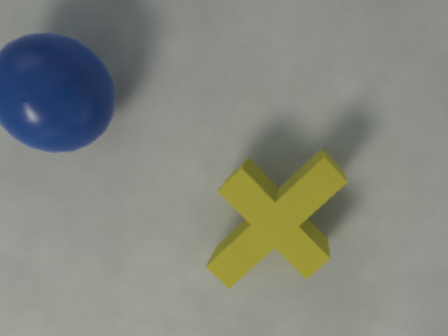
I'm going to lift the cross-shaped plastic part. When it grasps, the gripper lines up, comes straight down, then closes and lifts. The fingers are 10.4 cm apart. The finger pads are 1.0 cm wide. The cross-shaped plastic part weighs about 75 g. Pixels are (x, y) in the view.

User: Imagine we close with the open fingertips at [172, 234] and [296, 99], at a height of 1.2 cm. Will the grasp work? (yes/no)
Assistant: yes
